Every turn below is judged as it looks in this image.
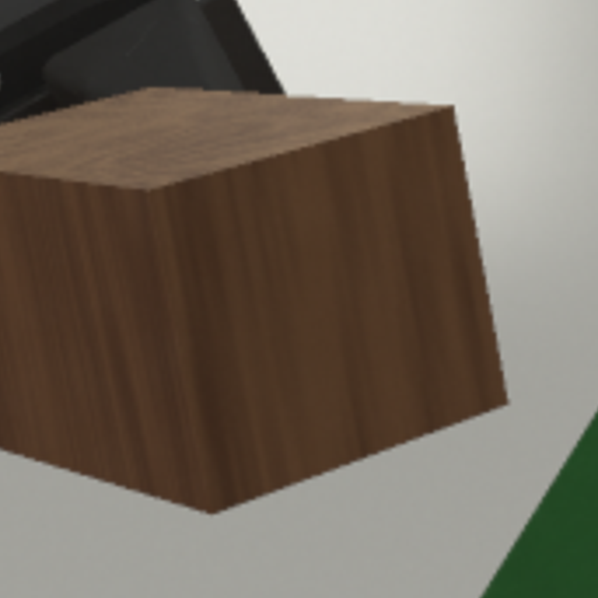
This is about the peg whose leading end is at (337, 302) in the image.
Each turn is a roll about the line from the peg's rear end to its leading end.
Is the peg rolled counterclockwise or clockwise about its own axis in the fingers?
clockwise
